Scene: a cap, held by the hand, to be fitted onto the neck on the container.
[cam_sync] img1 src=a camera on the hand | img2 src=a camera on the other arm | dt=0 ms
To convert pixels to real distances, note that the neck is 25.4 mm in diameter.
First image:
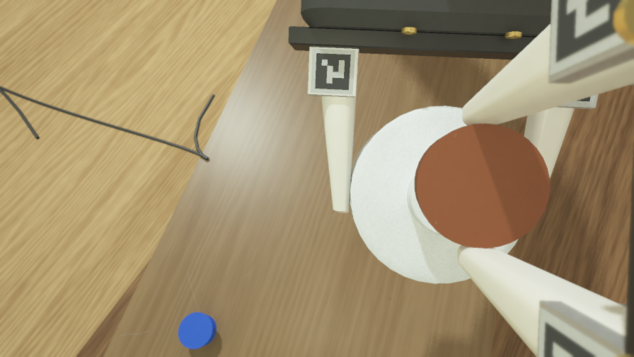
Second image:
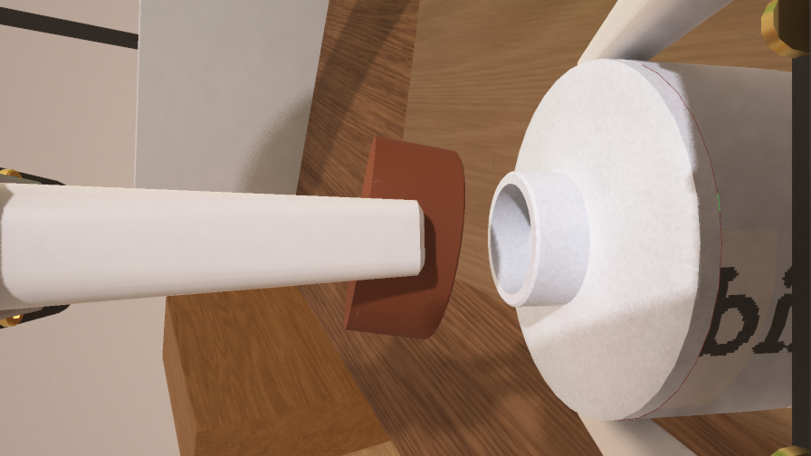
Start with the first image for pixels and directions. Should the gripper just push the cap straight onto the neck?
No. Swing the cap's back end 9° to the far side, pivoting on its leading end. Move the cap 6.0 mm toward the bottom of the picture. Then guide it straight on.
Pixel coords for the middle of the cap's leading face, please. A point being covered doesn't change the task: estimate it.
[470, 183]
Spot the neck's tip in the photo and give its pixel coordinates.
[450, 199]
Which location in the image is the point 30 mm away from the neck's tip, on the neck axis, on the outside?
[487, 210]
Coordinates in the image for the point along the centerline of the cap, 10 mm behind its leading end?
[478, 185]
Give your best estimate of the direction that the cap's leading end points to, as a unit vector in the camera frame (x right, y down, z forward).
[0.20, -0.04, 0.98]
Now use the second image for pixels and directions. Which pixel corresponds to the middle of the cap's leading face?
[436, 244]
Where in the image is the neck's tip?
[508, 238]
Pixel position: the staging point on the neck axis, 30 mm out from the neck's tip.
[348, 239]
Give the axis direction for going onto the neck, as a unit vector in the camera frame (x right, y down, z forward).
[0.99, 0.00, 0.16]
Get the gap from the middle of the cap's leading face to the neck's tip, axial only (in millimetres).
15.2 mm
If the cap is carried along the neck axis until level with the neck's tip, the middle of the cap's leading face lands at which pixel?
[521, 243]
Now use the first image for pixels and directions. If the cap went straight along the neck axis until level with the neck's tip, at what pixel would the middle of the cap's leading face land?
[454, 181]
